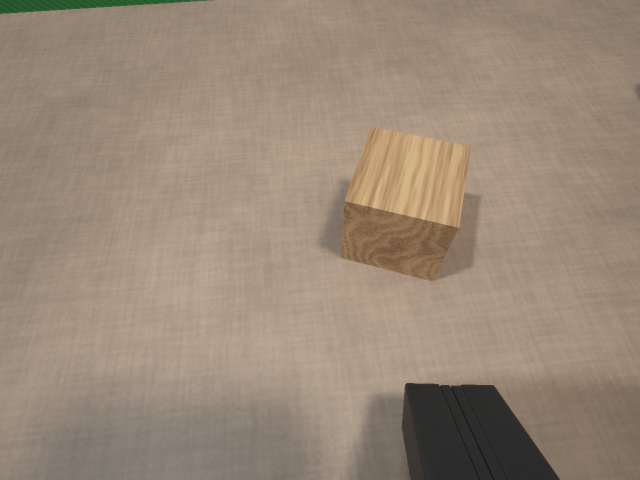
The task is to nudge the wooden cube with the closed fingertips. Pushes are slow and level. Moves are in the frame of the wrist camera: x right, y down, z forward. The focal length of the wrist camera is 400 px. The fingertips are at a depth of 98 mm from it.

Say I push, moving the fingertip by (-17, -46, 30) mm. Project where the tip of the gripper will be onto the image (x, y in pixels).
(364, 223)

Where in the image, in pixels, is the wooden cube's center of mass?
(402, 205)

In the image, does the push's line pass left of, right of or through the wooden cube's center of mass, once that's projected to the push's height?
Left of it

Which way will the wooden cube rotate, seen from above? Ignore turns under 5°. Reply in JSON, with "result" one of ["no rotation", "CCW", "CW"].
{"result": "CW"}

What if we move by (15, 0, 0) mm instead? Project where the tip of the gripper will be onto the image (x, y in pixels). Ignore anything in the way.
(507, 407)

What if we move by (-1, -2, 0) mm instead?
(442, 399)

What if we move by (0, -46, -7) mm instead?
(458, 218)

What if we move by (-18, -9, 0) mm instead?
(372, 370)

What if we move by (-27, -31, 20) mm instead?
(333, 275)

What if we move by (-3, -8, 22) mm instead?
(413, 348)
